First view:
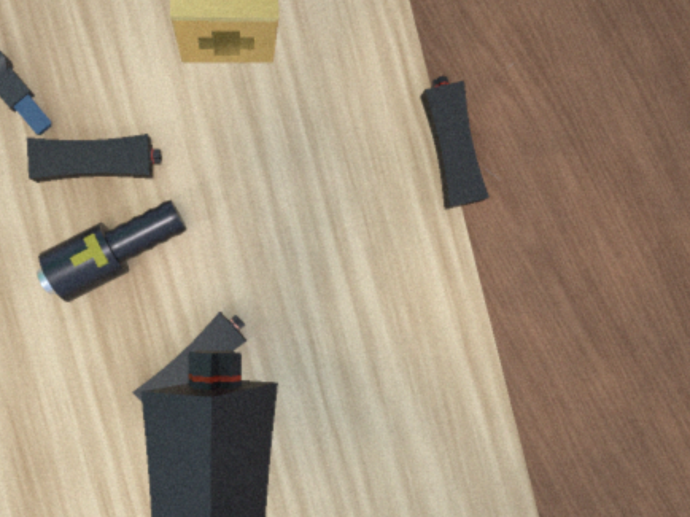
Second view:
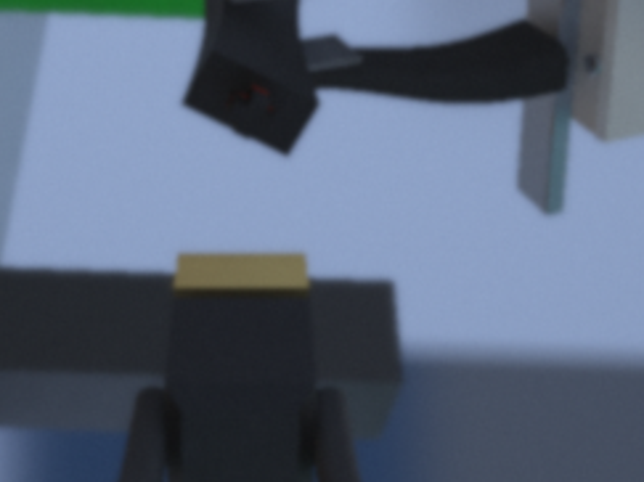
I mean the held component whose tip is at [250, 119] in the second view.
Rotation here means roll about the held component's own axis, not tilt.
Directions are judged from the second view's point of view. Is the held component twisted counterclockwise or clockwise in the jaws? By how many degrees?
clockwise, 28 degrees
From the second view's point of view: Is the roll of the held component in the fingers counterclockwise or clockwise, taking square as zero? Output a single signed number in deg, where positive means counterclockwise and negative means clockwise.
-28
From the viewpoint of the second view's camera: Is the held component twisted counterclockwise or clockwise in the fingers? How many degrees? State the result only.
clockwise, 28 degrees
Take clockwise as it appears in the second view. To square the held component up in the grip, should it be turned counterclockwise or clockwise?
counterclockwise
